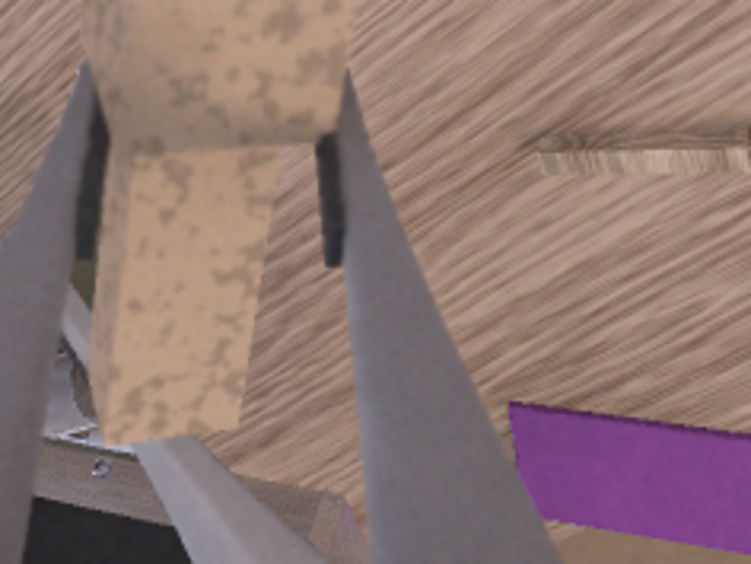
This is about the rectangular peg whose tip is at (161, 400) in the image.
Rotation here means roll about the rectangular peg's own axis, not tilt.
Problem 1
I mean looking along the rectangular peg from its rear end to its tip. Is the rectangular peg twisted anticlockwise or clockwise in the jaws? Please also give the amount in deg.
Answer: Anticlockwise, 16°

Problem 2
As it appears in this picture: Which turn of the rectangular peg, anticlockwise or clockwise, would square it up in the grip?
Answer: Clockwise

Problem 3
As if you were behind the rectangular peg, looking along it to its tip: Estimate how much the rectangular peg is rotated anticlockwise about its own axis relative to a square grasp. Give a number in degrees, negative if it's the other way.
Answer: +16

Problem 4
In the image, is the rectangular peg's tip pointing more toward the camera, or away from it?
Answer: Away

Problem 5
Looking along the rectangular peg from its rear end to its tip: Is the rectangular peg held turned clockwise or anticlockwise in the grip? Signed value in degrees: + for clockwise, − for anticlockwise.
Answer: -16
